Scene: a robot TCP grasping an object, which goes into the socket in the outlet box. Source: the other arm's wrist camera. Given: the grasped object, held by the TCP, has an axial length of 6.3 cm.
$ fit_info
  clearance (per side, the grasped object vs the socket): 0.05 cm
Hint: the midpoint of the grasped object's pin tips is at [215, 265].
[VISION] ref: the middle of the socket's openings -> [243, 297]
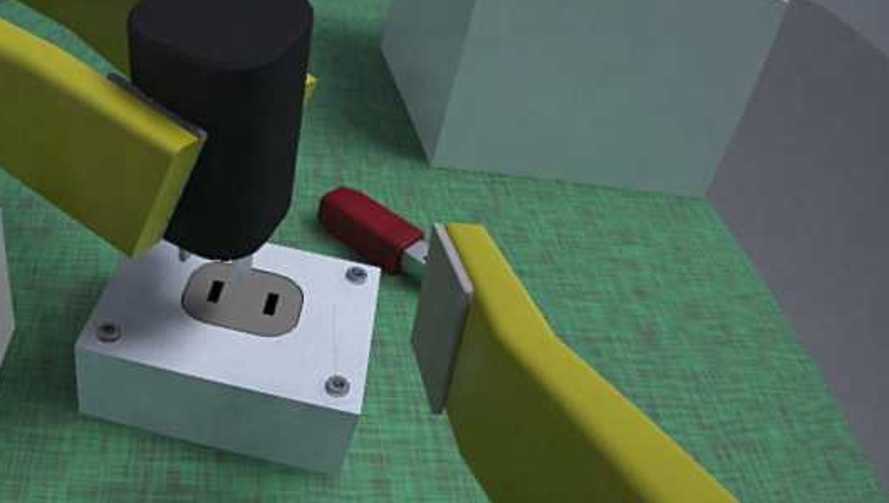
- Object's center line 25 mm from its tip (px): [217, 181]

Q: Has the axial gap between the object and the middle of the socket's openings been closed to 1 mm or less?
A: No
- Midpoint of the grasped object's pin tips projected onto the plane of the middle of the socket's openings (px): [211, 301]

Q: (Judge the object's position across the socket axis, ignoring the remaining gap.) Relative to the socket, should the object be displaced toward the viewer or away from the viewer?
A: Away from the viewer

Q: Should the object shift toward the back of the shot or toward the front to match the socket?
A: Toward the back

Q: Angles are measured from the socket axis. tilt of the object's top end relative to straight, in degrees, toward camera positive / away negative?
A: +11°

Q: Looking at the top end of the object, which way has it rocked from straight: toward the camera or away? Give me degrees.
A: Toward the camera, 11°

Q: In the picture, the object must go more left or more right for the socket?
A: More right

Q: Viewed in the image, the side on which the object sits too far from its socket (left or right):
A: Left

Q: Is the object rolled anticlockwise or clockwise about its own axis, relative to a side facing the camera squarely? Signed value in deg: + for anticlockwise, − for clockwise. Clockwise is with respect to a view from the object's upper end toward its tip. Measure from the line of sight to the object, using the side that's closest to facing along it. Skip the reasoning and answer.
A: -30

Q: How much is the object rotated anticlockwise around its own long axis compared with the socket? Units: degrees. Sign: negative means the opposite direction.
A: -17

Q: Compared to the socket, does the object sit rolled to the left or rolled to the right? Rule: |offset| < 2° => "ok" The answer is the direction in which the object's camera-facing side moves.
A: Left
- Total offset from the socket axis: 7.4 mm
